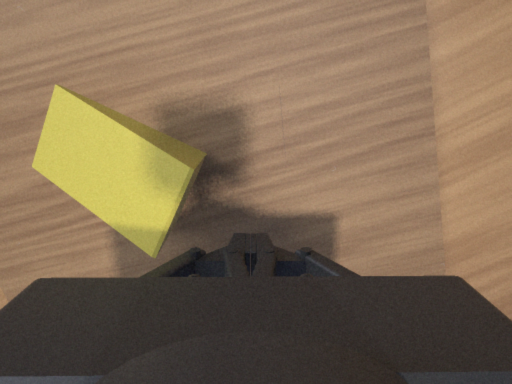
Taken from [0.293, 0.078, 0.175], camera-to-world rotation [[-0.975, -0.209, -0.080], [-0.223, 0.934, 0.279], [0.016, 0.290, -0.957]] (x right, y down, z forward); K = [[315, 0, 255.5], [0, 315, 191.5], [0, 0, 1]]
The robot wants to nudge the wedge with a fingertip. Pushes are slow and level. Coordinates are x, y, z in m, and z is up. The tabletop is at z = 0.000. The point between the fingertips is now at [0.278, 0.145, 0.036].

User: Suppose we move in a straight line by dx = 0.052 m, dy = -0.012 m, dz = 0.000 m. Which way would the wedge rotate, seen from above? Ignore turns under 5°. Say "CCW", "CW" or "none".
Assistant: none

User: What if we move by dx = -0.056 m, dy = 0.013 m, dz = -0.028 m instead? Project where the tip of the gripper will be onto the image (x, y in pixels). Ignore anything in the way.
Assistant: [337, 261]

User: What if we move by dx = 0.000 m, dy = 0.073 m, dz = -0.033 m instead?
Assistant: [225, 322]

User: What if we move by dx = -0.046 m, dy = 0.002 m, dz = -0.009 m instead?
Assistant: [335, 257]

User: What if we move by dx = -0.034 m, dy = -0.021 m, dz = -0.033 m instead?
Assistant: [317, 199]

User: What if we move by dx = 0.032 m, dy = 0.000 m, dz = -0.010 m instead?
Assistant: [188, 223]

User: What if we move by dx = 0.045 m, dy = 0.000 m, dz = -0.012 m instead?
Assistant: [164, 216]

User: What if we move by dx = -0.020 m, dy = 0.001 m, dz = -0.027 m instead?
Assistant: [284, 232]

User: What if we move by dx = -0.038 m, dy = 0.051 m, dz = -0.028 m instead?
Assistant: [291, 308]
